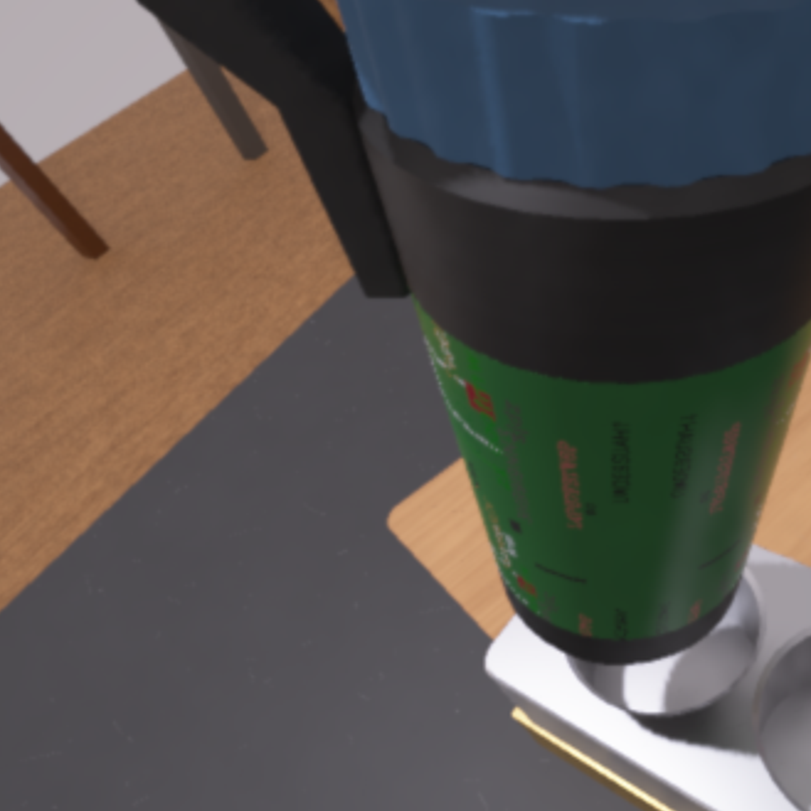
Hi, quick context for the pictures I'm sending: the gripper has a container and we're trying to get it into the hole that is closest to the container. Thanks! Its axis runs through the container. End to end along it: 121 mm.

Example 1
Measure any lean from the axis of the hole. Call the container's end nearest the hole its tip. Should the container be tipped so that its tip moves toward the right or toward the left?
Its tip should move toward the right.
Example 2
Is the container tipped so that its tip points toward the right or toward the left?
Its tip points toward the left.
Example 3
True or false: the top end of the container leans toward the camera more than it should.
True
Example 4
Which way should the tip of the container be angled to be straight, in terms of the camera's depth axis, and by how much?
Toward the camera, 3°
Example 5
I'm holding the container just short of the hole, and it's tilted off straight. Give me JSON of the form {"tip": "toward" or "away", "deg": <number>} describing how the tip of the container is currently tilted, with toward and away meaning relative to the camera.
{"tip": "away", "deg": 3}
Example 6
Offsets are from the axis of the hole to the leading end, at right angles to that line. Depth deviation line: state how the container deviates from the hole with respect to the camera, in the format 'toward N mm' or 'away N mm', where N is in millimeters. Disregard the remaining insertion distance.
toward 6.3 mm
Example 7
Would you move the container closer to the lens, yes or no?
No
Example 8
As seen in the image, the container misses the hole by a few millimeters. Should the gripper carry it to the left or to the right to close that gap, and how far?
To the right, 6.6 mm
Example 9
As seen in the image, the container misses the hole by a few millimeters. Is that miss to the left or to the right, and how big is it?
To the left, 6.6 mm
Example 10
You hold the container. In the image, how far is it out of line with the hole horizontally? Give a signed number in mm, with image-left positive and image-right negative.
+6.6 mm
